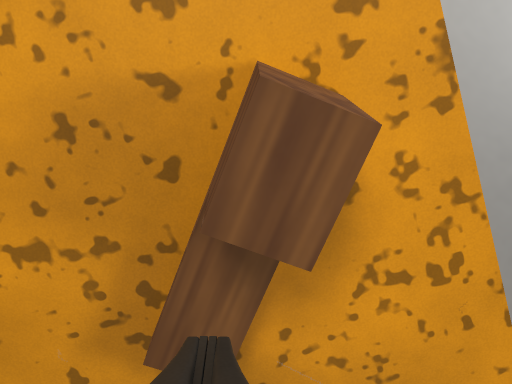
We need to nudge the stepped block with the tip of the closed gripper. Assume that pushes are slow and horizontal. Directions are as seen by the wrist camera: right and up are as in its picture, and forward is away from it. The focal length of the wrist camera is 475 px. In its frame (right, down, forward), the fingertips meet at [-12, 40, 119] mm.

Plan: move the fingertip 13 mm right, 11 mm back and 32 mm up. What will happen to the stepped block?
It slides along with almost no turn.

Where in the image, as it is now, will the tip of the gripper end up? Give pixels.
[260, 226]

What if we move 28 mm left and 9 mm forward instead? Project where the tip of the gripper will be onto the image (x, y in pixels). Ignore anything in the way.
[109, 340]

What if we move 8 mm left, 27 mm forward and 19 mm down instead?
[191, 382]
